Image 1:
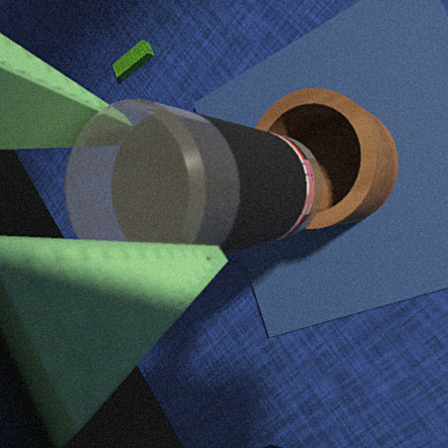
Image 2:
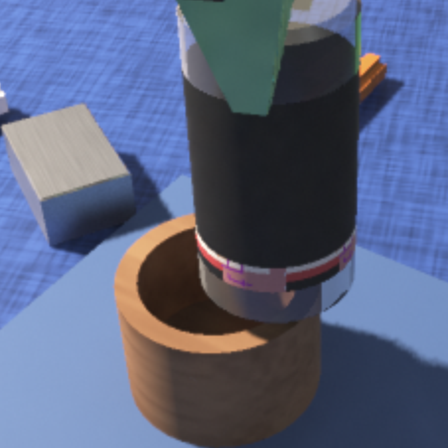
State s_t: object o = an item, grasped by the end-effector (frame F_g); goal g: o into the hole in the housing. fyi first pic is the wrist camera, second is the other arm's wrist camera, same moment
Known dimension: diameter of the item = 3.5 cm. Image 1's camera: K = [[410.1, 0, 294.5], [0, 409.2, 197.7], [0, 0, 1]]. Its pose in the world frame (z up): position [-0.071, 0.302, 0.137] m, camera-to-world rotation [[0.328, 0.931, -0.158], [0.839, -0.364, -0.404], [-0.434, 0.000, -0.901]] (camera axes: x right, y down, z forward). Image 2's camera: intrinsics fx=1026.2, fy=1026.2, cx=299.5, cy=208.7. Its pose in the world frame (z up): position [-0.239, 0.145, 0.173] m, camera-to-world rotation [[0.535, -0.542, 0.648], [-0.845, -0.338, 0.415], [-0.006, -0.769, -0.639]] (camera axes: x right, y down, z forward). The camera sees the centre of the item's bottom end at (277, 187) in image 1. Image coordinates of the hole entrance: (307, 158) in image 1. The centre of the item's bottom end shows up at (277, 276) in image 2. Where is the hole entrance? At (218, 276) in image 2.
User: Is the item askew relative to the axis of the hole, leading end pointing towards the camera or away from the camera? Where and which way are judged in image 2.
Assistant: Towards
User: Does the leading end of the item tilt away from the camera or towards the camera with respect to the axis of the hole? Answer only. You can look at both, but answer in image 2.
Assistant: Towards
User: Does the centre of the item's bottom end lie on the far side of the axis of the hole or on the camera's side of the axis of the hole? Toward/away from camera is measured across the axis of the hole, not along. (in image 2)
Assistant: Camera's side
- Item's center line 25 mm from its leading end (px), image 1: (240, 187)
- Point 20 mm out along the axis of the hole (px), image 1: (280, 152)
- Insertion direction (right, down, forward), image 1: [0.43, 0.00, 0.90]
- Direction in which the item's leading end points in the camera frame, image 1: [0.38, -0.03, 0.92]
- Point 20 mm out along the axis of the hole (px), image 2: (212, 209)
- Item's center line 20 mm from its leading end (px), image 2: (275, 205)
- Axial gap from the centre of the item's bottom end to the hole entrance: 2.3 mm
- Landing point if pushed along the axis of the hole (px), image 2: (278, 284)
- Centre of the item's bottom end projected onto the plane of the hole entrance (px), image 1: (280, 187)
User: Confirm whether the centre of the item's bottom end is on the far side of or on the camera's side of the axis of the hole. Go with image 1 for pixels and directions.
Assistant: Far side
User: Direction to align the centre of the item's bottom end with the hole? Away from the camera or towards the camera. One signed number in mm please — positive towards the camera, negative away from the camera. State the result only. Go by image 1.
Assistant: 9.1
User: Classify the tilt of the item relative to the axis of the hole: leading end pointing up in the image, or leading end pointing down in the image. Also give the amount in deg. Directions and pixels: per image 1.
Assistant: 1° up
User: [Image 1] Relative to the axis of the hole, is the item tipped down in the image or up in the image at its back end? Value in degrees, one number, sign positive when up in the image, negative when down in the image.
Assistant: -1
